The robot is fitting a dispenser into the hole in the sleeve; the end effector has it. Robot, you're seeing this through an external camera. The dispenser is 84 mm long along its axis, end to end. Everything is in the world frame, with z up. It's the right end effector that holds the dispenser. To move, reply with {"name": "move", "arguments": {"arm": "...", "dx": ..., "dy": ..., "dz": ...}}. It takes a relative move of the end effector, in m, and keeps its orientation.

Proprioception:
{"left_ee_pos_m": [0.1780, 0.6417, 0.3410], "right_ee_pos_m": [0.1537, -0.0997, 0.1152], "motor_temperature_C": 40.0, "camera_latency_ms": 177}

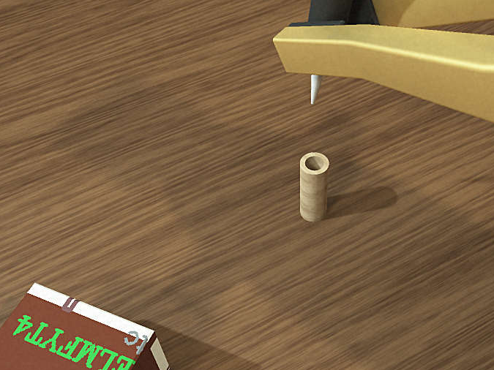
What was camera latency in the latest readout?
177 ms

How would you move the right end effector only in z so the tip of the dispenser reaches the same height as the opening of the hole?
{"name": "move", "arguments": {"arm": "right", "dx": 0.0000, "dy": 0.0000, "dz": -0.0316}}

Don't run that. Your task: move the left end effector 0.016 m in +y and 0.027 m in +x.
{"name": "move", "arguments": {"arm": "left", "dx": 0.0270, "dy": 0.0160, "dz": 0.0000}}
